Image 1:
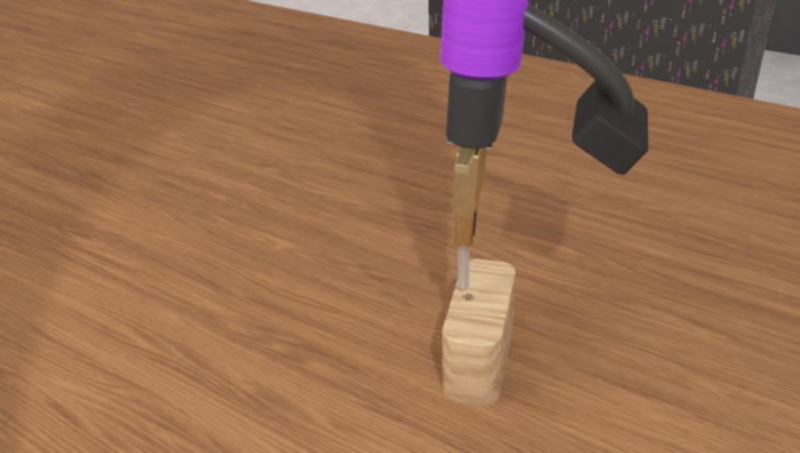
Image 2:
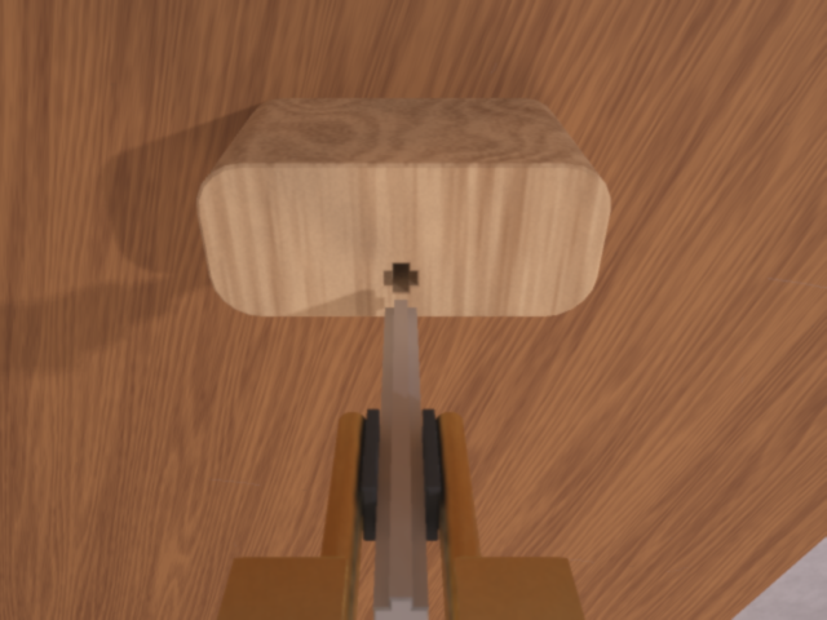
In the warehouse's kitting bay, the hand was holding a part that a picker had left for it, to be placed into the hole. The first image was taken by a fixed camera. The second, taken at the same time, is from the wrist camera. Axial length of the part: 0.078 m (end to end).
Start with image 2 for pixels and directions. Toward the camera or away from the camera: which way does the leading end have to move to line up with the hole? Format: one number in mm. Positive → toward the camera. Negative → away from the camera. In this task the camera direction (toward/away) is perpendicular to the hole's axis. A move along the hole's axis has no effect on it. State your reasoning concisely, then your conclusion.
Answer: Image 2: leading end at [400, 312], hole at [400, 278]
Image 1: leading end at [463, 285], hole at [468, 296]
Let g be the gap along the axis, d the offset away from image 2's camera, and s the offset to the right in image 2
s ≈ 0.1 mm
In image 2 it looks 8.2 mm out along the axis: 0.5 g + 0.87 d = 8.2
In image 1 it looks 7.8 mm out along the axis: 0.78 g + 0.1 d - 0.62 s = 7.8
Solving: g = 9.6 mm, d = 3.9 mm
Final answer: 3.9
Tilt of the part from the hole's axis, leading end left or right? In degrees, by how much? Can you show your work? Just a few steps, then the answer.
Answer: Leading end at [400, 312]
50 mm back along its center line: [400, 466]
If it were straight, that would be at [400, 466]
The difference has a component of 0.0 px left
At about 5.66 px/mm, that's 0.0 / 5.66 = 0.0 mm
Its tail end leans asin(0.0 / 50) = 0° that way
Final answer: 0°
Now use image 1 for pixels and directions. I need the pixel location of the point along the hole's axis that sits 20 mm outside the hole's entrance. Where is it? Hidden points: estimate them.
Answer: [469, 274]
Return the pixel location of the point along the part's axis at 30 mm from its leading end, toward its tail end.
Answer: [463, 252]
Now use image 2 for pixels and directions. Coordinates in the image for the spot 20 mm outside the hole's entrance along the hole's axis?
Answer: [400, 322]
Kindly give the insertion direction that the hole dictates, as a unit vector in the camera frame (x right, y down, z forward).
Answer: [0.00, -0.55, 0.84]
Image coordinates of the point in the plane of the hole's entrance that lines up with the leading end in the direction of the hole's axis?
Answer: [400, 292]
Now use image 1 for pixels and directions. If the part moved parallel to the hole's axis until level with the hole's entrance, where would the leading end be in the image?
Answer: [463, 296]
